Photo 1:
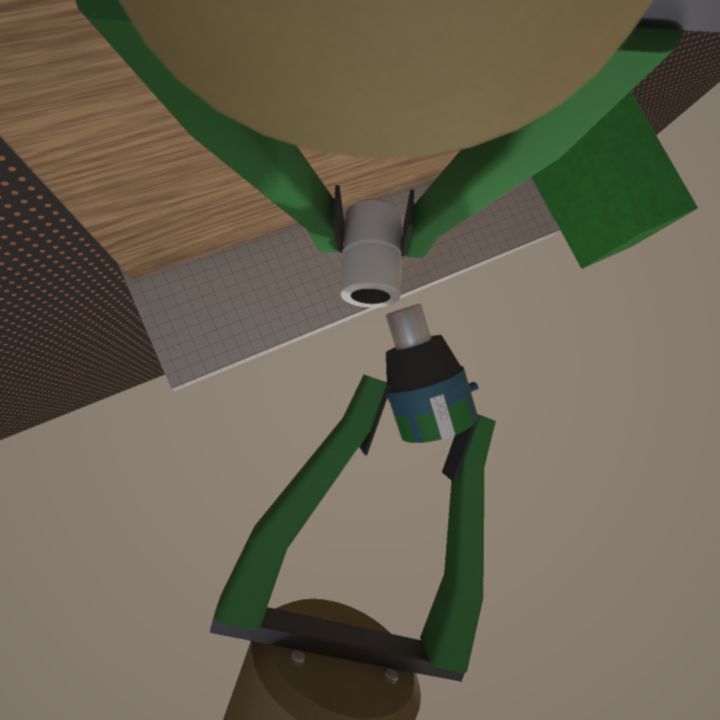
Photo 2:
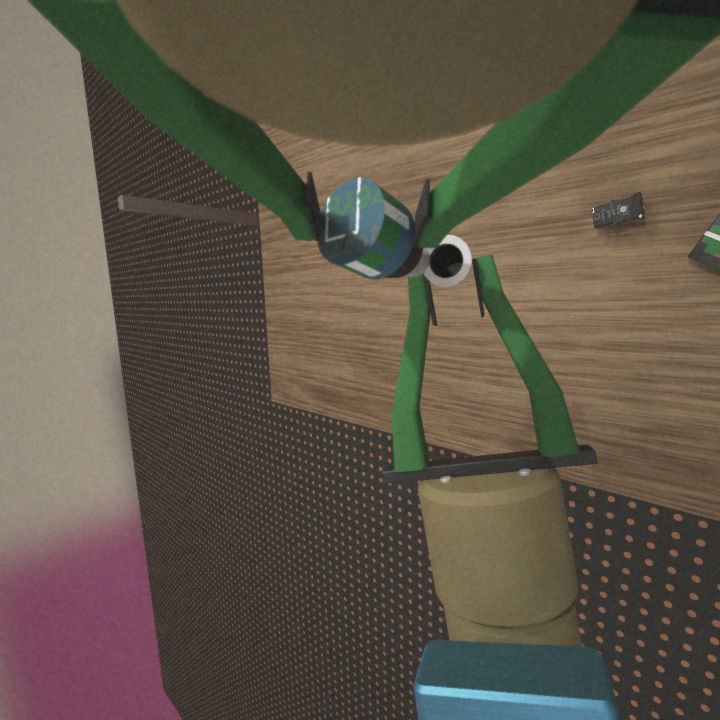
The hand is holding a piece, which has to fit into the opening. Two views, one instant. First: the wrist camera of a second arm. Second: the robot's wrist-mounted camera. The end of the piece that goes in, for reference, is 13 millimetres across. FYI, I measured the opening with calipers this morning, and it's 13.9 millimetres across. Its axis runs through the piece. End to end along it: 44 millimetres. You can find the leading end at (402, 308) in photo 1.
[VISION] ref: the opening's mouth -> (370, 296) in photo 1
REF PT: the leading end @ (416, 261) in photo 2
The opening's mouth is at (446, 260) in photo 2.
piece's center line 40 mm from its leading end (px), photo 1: (435, 416)
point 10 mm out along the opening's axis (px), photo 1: (369, 324)
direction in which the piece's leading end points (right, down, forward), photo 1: [-0.30, -0.94, -0.14]
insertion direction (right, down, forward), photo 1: [0.04, -0.97, 0.23]
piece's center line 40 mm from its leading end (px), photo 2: (355, 225)
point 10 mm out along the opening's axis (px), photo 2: (444, 260)
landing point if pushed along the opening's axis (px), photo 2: (417, 261)
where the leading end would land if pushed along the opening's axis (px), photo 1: (403, 300)
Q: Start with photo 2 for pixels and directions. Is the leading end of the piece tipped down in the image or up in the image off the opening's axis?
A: down
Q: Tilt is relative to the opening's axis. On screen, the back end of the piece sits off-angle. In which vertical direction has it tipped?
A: Up
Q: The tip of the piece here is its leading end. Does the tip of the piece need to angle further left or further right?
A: Further left
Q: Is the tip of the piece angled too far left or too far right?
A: Too far right
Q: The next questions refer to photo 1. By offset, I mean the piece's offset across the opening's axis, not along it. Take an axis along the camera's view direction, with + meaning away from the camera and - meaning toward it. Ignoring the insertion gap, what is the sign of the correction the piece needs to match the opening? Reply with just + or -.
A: -
